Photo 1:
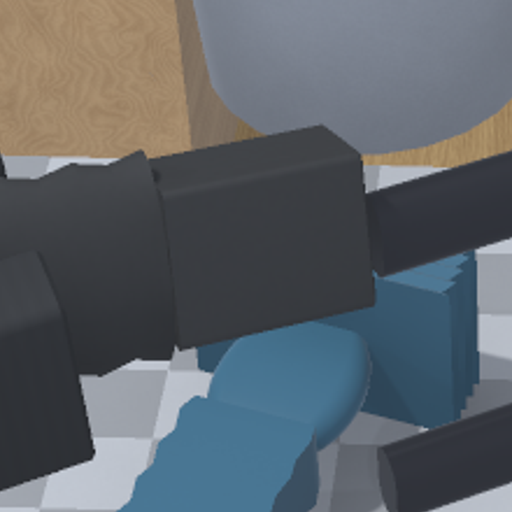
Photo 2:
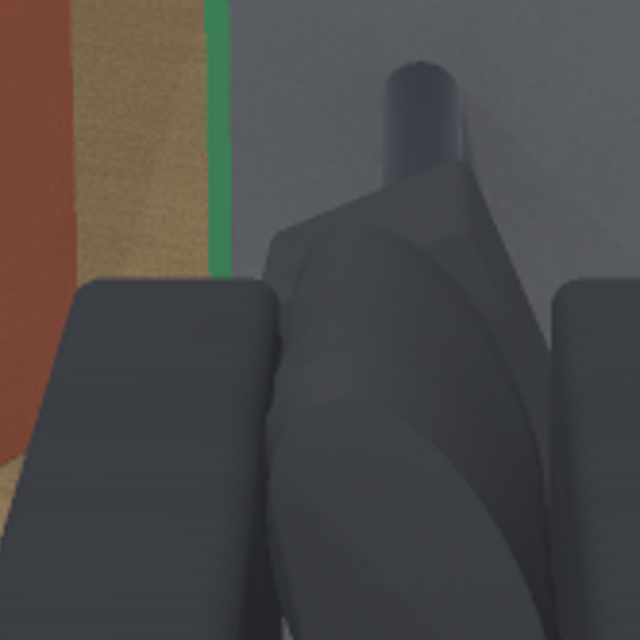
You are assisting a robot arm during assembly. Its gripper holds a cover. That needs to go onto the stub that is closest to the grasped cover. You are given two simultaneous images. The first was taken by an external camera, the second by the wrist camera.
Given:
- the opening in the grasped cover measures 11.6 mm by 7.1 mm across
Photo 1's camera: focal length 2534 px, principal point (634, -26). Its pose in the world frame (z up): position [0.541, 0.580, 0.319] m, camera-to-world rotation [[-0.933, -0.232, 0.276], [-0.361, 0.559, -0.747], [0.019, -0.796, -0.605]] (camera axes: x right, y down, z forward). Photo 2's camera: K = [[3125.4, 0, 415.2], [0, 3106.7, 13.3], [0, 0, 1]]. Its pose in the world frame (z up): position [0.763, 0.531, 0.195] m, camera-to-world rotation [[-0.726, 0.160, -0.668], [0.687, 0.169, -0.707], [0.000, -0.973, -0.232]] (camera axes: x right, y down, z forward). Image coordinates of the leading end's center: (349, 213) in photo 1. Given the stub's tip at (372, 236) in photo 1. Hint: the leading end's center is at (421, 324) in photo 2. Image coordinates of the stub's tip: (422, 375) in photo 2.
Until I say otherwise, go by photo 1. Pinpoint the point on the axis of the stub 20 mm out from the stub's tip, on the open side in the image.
(196, 289)

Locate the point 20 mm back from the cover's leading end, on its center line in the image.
(169, 252)

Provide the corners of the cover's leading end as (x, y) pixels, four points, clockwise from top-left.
(322, 121), (362, 152), (378, 308), (338, 272)

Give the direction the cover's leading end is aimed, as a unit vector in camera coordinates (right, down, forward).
[0.90, -0.17, 0.40]

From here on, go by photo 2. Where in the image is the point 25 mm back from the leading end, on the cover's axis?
(418, 436)

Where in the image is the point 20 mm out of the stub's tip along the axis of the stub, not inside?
(422, 499)

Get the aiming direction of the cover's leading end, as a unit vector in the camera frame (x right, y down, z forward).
[0.01, -0.14, 0.99]

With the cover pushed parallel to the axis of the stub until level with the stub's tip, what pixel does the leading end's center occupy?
(421, 311)

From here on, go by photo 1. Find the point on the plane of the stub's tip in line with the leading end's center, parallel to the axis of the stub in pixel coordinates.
(371, 207)

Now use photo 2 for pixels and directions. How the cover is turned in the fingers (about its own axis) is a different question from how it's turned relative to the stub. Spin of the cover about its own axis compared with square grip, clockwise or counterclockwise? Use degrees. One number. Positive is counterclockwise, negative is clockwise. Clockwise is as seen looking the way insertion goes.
23

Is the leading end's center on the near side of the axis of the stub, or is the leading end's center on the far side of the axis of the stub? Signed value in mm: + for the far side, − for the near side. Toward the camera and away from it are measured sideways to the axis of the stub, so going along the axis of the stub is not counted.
-4

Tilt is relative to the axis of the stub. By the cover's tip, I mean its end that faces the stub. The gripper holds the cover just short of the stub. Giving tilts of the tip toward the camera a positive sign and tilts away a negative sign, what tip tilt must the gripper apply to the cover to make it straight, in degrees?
+5°

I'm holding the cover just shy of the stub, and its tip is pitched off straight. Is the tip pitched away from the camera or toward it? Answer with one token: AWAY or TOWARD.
AWAY

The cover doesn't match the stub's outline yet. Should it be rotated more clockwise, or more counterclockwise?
It should be rotated more clockwise.

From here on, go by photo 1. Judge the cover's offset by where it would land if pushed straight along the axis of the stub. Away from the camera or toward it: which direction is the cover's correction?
Away from the camera.

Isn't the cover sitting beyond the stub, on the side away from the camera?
No
